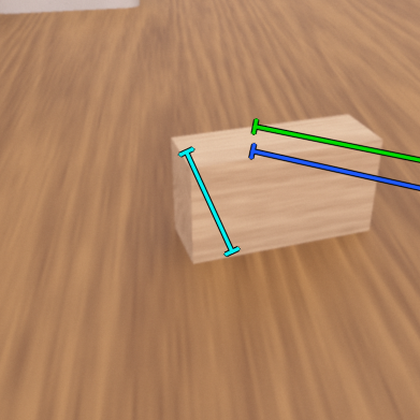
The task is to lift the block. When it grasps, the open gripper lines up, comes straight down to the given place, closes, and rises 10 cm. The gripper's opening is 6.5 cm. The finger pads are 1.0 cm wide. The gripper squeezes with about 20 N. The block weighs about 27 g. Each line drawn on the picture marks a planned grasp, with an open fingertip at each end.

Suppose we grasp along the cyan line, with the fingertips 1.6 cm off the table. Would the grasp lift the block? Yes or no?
Yes
